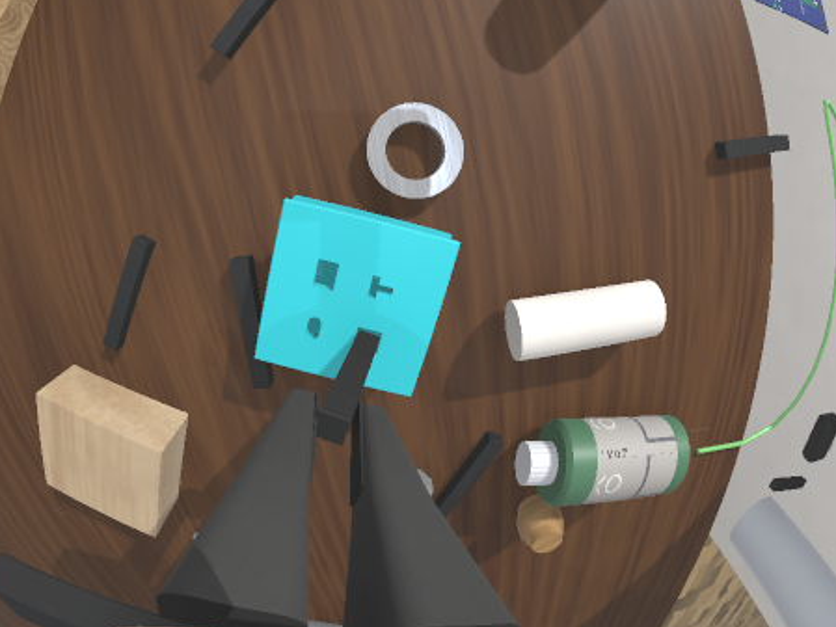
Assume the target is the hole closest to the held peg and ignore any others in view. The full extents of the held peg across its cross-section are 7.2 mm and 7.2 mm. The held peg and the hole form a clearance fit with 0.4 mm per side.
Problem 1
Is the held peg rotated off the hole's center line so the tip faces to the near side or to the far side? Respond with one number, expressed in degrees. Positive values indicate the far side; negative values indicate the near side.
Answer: 1
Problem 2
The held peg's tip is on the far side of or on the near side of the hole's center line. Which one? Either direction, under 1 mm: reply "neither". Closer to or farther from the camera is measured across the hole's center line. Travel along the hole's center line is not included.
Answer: neither
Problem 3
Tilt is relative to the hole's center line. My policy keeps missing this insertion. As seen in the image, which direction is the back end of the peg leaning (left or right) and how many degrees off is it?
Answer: Left, 7 degrees
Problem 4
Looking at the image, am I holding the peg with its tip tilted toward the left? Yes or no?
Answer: No
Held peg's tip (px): (367, 342)
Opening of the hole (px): (366, 341)
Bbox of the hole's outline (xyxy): [352, 327, 381, 354]
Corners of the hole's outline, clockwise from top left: (358, 327), (381, 333), (375, 354), (352, 349)
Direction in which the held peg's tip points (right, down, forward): [0.20, -0.27, 0.94]
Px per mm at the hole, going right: 3.0
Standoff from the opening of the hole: 1.5 mm
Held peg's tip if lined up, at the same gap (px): (366, 343)
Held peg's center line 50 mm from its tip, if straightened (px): (360, 429)
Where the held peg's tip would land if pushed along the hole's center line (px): (367, 341)
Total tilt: 7 degrees
